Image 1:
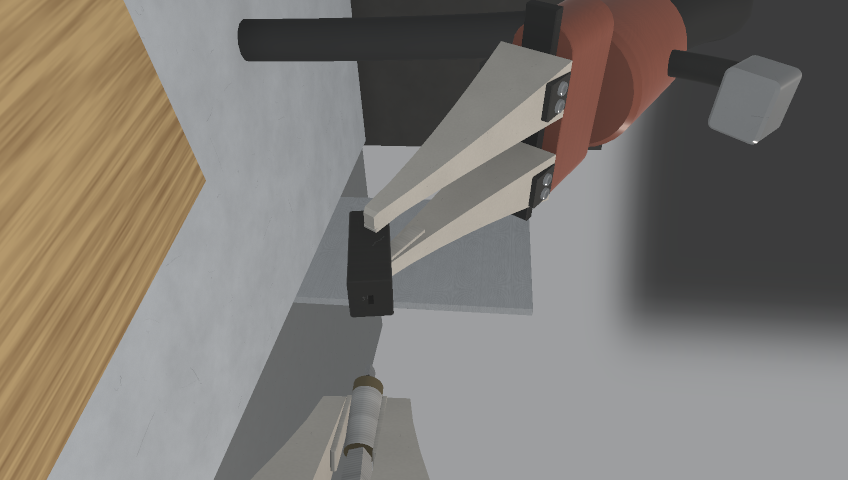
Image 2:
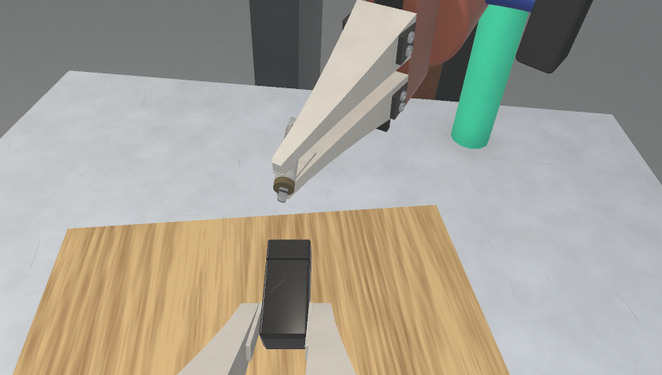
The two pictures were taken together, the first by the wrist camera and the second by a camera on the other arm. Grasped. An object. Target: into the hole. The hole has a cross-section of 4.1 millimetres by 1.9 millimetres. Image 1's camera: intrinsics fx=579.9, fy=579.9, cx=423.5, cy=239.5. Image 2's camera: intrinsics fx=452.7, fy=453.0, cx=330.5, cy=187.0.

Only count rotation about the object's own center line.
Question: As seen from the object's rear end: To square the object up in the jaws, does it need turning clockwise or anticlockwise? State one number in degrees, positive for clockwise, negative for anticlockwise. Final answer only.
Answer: 22
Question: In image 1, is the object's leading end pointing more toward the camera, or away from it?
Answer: away
